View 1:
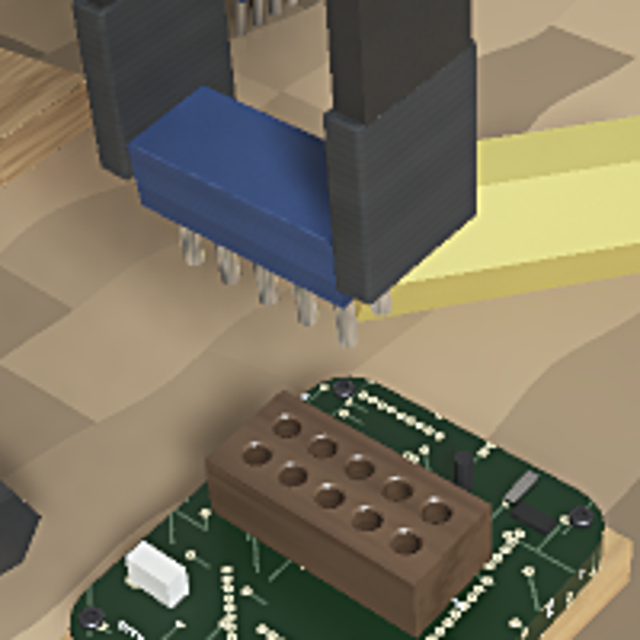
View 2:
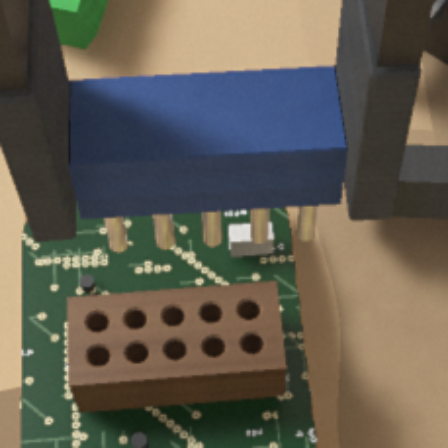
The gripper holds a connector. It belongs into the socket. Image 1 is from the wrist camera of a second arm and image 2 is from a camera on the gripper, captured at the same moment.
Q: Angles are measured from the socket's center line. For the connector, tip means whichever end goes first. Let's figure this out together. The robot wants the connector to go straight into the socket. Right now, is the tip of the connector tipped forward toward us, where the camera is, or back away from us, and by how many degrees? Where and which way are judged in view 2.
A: Forward toward us, 3.5 degrees.

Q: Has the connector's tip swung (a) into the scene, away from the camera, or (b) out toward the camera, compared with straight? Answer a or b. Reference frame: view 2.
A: b

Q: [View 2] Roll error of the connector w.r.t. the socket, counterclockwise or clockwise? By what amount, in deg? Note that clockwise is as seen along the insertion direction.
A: 0.9° clockwise
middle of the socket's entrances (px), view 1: (344, 481)
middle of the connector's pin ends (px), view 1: (286, 283)
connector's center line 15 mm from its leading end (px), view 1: (273, 211)
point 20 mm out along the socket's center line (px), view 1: (337, 396)
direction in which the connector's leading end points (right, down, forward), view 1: [0.15, 0.73, 0.66]
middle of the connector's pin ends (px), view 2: (211, 220)
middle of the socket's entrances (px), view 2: (174, 332)
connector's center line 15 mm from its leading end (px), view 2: (208, 160)
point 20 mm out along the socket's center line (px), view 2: (166, 281)
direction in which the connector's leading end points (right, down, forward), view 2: [0.01, 0.45, 0.89]
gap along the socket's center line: 0.039 m
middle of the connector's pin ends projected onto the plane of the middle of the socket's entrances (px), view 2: (219, 330)
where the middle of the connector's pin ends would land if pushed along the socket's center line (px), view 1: (303, 455)

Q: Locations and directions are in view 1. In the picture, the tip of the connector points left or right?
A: right
